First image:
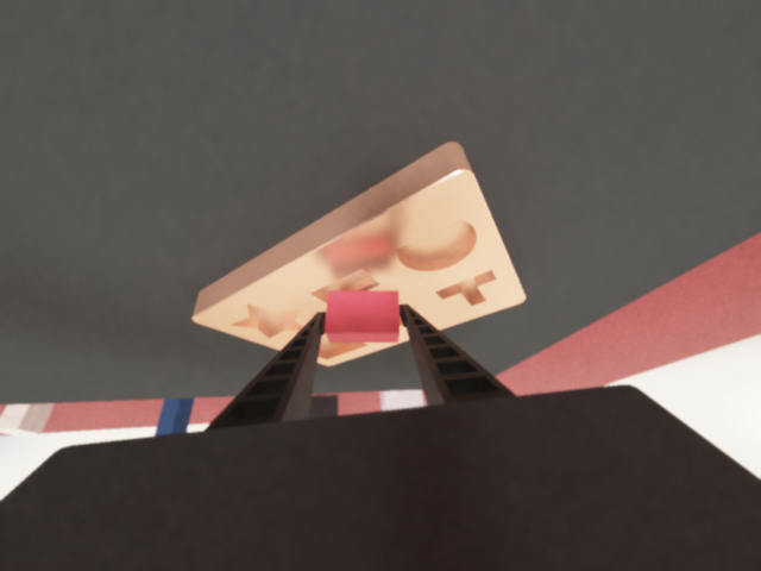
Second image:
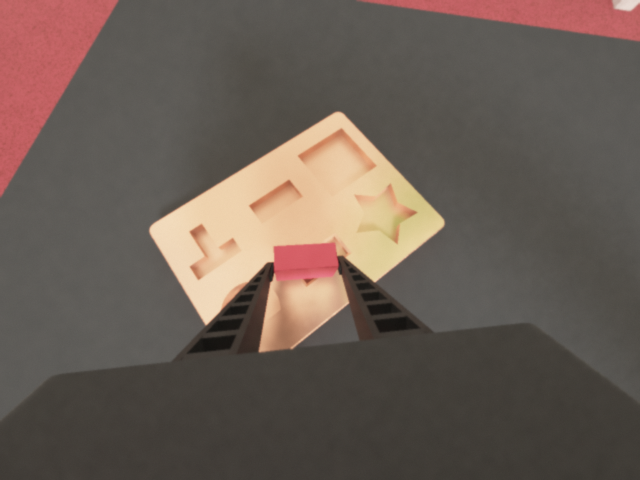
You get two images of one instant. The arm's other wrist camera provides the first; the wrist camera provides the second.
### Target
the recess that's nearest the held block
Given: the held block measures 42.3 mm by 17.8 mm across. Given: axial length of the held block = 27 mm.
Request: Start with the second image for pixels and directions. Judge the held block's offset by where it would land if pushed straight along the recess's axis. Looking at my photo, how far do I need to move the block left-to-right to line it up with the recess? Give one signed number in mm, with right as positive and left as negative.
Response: +13.3 mm
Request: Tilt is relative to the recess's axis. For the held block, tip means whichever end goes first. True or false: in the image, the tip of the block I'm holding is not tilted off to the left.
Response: False
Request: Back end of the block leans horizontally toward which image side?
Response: Right
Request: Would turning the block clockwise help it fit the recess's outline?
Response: No.
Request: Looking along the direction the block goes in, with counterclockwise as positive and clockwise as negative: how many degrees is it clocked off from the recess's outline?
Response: -32°
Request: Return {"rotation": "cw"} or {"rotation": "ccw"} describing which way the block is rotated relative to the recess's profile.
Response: {"rotation": "cw"}
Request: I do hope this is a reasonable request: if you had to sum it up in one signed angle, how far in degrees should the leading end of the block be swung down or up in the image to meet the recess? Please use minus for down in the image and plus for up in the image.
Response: +6°
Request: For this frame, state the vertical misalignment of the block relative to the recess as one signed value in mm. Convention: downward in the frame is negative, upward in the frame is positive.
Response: -9.6 mm
